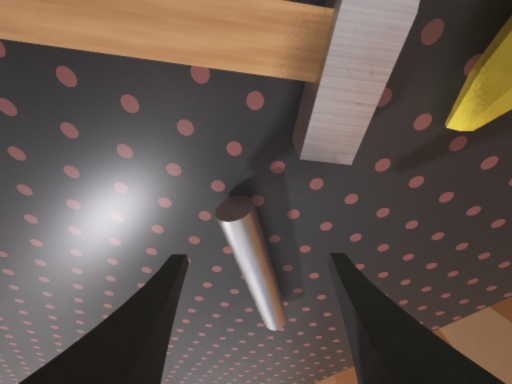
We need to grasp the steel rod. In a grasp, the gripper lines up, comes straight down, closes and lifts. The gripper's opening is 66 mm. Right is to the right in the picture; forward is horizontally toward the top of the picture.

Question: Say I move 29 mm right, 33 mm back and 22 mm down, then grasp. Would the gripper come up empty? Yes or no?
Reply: Yes

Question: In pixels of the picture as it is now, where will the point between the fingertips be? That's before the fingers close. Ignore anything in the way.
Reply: (301, 261)

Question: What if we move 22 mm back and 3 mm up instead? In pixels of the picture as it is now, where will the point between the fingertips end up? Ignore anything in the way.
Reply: (257, 290)

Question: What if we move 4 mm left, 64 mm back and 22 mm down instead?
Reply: (252, 286)

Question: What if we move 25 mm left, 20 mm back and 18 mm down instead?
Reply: (215, 253)

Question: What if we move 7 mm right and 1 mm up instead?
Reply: (272, 258)

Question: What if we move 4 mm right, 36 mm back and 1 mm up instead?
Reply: (265, 299)
